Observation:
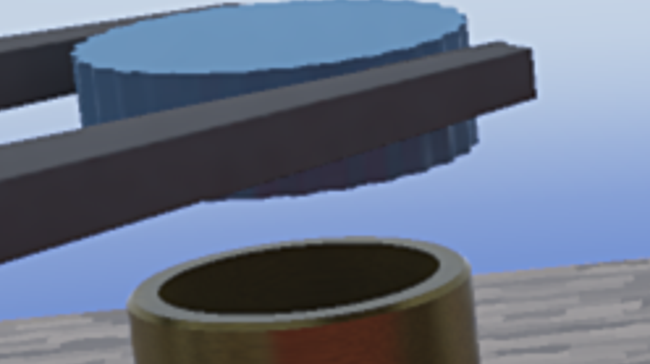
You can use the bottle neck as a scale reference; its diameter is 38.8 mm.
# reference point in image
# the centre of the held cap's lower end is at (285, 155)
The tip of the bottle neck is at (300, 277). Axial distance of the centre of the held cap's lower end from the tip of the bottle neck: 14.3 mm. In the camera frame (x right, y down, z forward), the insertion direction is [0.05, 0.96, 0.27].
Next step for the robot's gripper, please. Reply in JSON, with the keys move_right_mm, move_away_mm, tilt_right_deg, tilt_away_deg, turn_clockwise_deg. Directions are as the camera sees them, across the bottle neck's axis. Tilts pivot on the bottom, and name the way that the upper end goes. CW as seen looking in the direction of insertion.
{"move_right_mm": 0.0, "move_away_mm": 0.1, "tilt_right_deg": 0, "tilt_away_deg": 0, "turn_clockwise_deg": 0}
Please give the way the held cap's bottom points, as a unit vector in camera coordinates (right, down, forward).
[0.05, 0.96, 0.28]
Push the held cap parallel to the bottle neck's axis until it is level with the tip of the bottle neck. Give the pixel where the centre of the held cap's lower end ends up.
(299, 277)
